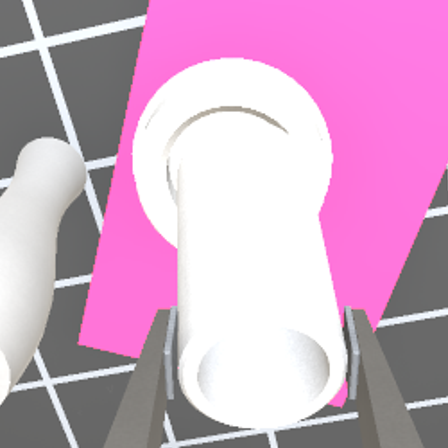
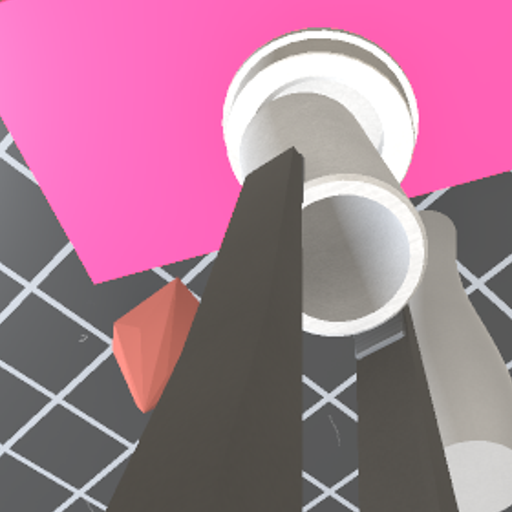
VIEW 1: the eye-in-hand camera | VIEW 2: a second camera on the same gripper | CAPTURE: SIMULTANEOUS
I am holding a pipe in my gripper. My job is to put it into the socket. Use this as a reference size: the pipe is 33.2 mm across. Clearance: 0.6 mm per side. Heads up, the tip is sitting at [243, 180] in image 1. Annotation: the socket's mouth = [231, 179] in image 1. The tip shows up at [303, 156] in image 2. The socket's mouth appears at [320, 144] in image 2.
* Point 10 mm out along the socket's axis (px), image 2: [320, 160]
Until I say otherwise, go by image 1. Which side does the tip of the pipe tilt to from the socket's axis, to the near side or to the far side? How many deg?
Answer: Near side, 11°
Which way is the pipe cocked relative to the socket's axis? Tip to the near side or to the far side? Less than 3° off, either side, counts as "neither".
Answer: Near side
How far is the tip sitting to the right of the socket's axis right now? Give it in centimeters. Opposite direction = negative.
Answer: 0.30
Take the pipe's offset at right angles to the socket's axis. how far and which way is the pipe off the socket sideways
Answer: 3.0 mm right
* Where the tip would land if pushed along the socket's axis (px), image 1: [243, 167]
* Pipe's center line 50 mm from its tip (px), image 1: [257, 311]
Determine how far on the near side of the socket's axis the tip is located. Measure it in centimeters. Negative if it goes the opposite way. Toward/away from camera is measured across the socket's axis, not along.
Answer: 0.34
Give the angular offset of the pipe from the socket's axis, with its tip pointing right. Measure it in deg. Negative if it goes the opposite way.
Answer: -4
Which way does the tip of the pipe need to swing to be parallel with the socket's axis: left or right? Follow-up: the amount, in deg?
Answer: Right, 4°
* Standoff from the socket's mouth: 0.90 cm
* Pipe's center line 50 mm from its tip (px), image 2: [328, 224]
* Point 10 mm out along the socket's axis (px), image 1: [230, 194]
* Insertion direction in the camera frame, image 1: [0.00, -0.55, 0.83]
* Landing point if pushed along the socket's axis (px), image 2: [303, 141]
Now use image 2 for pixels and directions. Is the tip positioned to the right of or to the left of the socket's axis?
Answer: Left
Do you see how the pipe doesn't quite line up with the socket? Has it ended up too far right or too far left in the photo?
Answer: It's ended up too far left.
